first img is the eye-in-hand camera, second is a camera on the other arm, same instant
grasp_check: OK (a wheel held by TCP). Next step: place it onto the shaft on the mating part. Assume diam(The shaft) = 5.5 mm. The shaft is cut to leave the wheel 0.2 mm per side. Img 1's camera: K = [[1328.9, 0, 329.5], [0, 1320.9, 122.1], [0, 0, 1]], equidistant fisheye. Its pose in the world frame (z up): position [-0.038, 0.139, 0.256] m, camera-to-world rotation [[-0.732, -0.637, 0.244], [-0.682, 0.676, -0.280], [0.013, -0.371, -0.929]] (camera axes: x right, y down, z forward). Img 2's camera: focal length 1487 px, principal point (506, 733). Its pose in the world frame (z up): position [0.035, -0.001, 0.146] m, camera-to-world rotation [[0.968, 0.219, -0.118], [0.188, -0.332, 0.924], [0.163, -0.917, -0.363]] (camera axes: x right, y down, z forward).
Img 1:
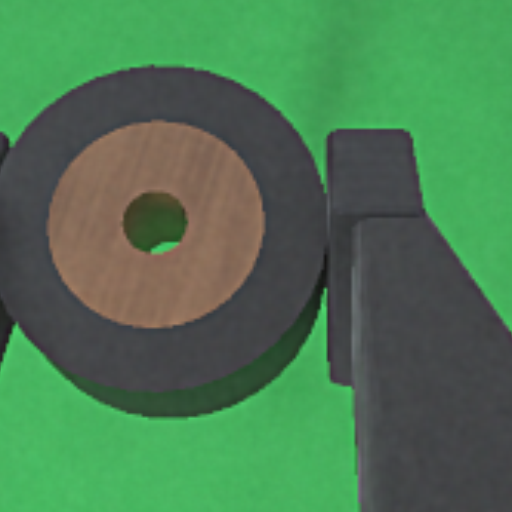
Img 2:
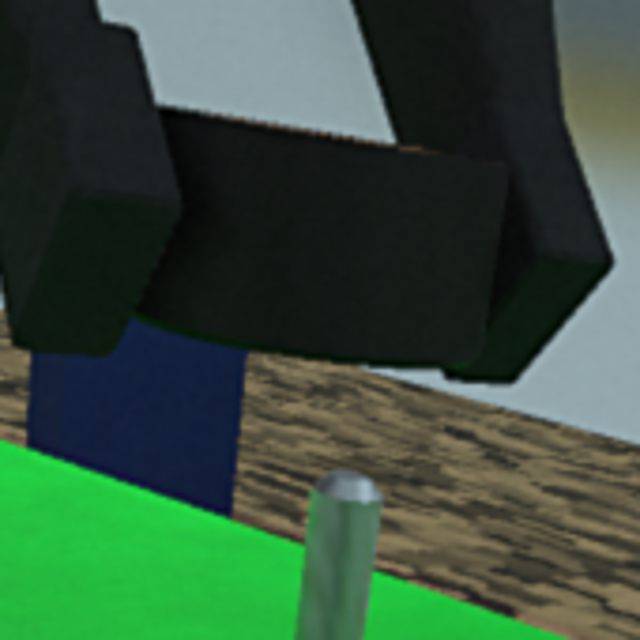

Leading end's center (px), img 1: (172, 269)
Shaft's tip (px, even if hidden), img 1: (210, 138)
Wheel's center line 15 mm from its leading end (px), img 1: (155, 224)
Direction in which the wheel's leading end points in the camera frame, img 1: [-0.01, 0.37, 0.93]
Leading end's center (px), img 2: (300, 333)
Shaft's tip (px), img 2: (349, 475)
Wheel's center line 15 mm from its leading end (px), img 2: (321, 144)
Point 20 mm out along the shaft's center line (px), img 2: (384, 201)
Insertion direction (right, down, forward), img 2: [-0.16, 0.92, 0.36]
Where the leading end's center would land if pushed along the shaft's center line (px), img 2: (290, 424)
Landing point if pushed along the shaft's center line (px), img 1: (179, 288)

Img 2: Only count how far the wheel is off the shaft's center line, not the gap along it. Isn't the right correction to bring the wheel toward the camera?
Yes

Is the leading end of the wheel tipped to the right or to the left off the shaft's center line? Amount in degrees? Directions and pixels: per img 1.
0°

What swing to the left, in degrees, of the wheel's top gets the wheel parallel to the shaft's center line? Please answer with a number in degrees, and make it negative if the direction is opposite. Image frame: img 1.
0
